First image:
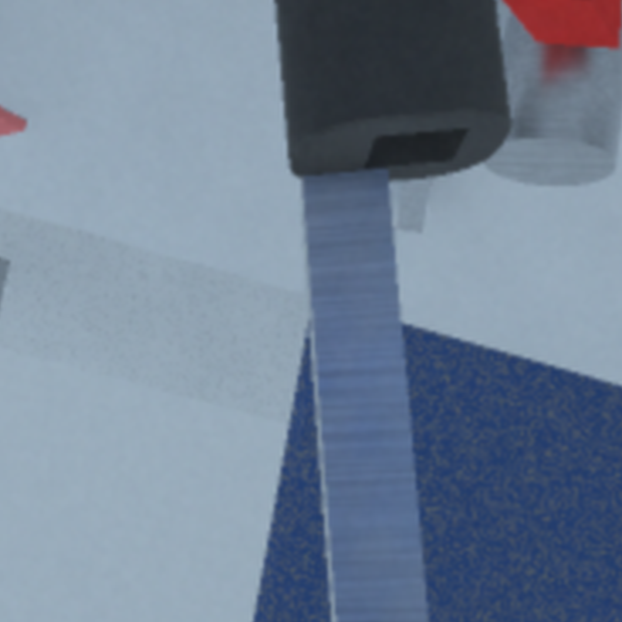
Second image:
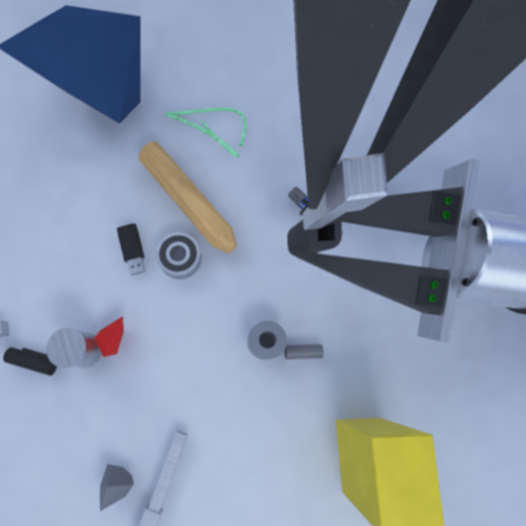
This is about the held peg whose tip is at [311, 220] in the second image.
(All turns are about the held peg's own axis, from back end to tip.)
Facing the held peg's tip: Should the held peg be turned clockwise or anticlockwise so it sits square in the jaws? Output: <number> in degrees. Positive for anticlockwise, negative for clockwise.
7

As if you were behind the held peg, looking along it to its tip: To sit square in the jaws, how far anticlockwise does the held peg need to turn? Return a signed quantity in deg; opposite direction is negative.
-7
